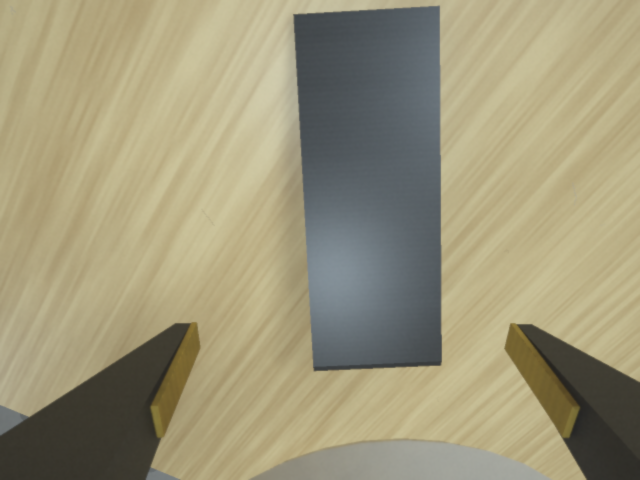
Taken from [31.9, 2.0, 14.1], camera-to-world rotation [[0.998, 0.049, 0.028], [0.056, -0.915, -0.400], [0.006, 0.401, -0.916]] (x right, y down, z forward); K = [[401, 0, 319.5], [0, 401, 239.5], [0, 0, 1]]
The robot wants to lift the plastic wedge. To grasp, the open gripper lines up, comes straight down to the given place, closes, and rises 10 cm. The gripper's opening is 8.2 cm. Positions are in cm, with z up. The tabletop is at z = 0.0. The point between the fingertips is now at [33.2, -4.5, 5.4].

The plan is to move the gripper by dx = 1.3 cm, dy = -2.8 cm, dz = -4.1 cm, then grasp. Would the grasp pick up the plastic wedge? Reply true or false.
true

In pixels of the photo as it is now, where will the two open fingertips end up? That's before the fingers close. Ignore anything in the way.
[265, 330] and [475, 331]

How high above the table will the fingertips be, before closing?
1.3 cm

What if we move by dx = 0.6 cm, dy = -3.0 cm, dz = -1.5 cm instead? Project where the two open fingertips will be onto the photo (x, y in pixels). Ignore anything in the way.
[234, 382] and [482, 382]

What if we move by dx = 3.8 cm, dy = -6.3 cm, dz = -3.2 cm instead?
[326, 418] and [528, 418]
